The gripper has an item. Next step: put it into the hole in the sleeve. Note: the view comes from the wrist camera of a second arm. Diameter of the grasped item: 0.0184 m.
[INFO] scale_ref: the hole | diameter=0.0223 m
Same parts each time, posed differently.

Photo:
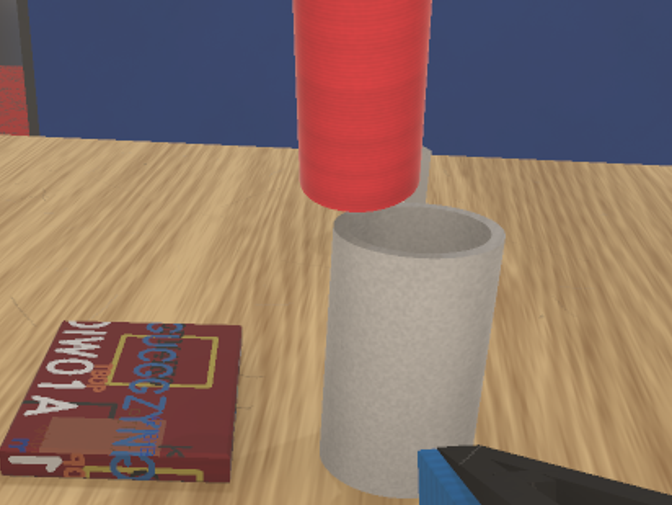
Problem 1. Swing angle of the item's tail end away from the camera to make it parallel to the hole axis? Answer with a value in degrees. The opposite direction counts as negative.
+17.1
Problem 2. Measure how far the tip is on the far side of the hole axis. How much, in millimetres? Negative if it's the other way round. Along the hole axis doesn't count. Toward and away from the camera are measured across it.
+0.8
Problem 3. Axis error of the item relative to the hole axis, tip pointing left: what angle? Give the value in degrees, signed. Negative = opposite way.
-2.4
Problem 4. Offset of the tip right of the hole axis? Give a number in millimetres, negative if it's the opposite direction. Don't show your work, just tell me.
-9.7
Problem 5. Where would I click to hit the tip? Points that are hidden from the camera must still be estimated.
(359, 177)
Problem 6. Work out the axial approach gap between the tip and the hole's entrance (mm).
7.2 mm

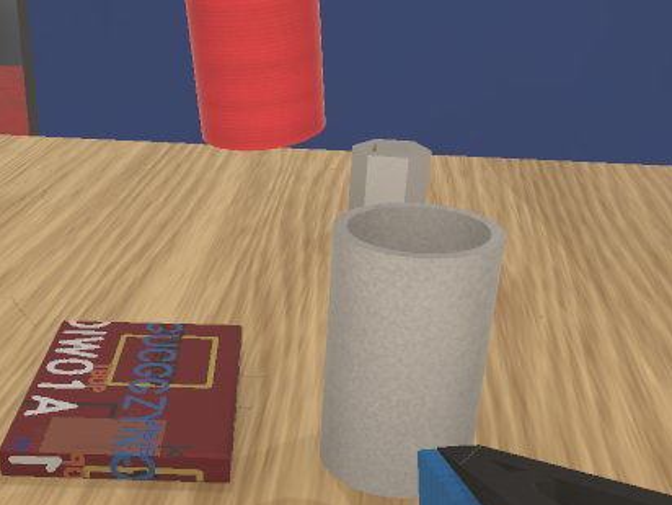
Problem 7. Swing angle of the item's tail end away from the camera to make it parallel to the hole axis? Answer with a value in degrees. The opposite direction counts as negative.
+6.1
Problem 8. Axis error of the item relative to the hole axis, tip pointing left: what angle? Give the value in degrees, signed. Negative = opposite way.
-5.7
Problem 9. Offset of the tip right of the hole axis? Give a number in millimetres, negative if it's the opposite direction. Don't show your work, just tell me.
-24.4
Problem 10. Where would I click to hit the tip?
(263, 128)
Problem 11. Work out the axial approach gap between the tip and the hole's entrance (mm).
15.1 mm

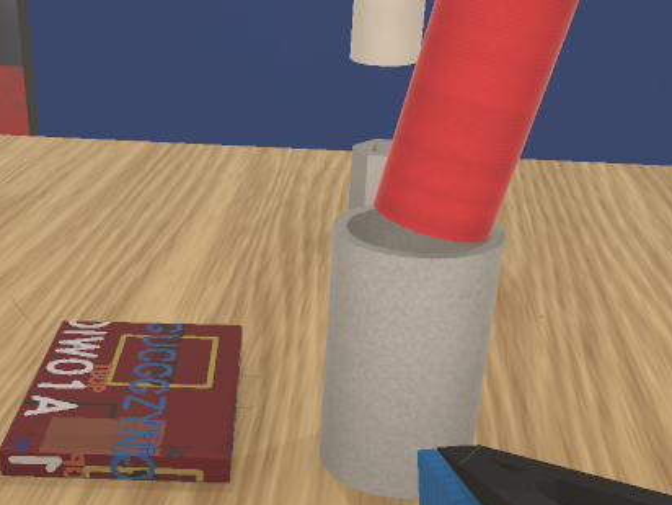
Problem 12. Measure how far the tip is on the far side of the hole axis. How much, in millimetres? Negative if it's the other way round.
-1.0
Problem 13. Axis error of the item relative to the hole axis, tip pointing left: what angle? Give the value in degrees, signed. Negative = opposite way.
+12.0
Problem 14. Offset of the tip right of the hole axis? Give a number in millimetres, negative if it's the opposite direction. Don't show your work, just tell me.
+1.9
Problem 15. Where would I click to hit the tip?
(431, 218)
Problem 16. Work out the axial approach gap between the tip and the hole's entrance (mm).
2.1 mm

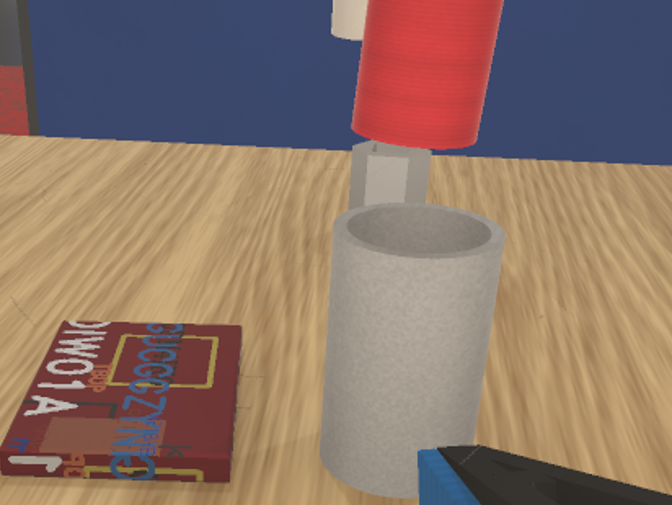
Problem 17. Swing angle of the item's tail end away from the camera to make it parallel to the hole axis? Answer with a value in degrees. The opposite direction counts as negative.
-0.8
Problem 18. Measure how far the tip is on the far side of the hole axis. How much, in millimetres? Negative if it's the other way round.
-0.6
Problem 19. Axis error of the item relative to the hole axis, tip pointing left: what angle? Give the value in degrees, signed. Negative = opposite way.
+3.5
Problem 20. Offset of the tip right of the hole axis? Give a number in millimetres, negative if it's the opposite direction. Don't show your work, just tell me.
-2.2
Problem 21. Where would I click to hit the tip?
(413, 132)
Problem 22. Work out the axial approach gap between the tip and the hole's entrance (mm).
14.8 mm

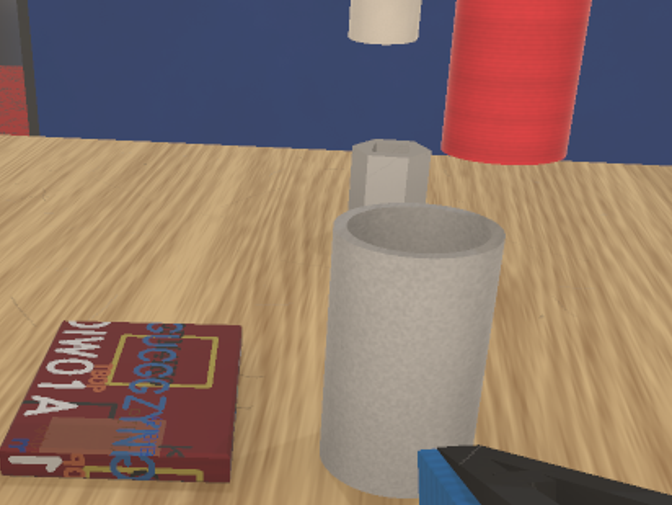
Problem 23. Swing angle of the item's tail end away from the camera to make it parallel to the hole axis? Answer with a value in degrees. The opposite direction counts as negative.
-1.9
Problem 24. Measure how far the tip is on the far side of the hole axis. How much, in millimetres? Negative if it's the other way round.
+5.4
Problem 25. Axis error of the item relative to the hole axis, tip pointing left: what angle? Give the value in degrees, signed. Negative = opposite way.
-0.6
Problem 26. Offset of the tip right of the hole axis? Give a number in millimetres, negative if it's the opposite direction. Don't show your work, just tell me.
+11.1
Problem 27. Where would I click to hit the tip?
(502, 151)
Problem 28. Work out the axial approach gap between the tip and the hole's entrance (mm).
11.5 mm

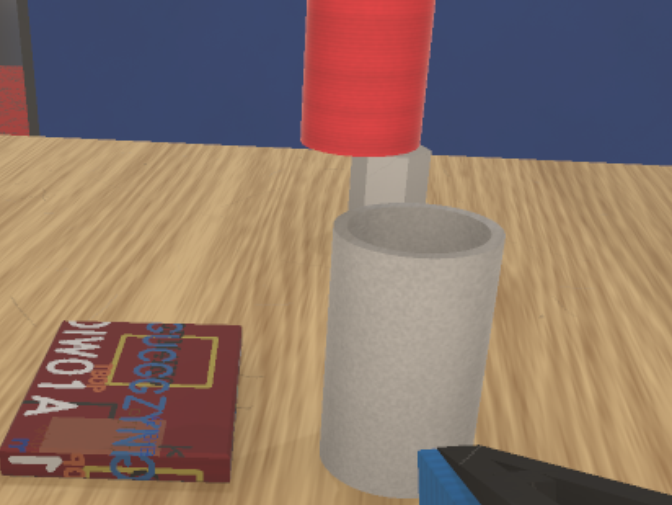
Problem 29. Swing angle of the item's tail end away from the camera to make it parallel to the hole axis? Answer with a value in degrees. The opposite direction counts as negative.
-0.1
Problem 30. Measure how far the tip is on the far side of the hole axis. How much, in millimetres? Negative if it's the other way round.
+4.2
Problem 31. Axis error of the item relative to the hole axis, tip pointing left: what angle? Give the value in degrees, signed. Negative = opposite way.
+0.3
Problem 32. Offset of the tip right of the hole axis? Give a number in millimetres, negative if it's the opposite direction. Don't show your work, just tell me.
-10.2
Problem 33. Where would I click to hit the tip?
(359, 141)
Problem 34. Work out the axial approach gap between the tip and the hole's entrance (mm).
12.0 mm

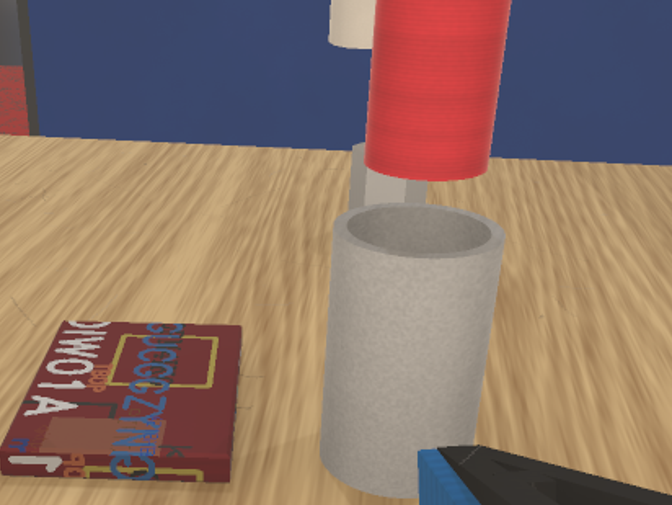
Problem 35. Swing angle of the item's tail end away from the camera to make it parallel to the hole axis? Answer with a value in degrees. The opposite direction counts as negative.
0.0
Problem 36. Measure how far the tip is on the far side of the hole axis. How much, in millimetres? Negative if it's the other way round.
0.0
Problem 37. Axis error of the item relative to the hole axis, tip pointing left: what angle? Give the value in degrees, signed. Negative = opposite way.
0.0
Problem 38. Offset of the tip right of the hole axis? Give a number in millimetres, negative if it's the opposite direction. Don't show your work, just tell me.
0.0
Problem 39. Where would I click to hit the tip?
(425, 163)
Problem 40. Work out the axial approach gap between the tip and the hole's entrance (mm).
10.1 mm

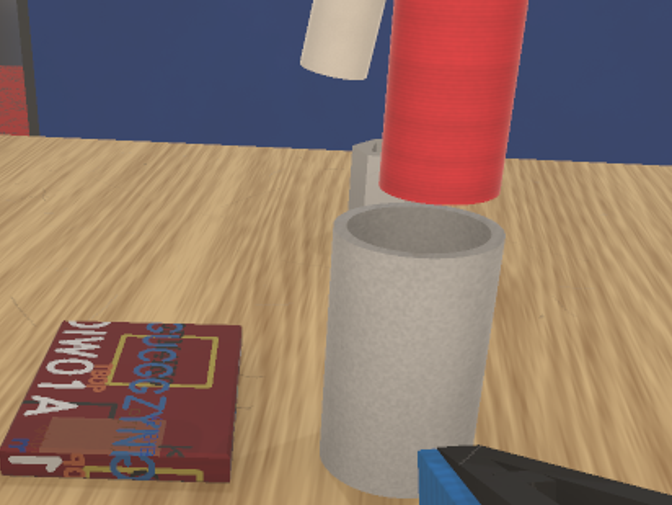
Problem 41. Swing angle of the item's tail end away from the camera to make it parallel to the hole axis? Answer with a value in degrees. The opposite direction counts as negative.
+0.1
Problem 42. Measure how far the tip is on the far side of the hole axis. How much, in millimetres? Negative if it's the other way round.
+2.1
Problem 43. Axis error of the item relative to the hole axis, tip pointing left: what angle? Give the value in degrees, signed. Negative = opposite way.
0.0
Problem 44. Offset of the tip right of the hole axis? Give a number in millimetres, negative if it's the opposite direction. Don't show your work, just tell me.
+2.4
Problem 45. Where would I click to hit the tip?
(438, 187)
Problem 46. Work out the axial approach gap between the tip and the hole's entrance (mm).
6.1 mm
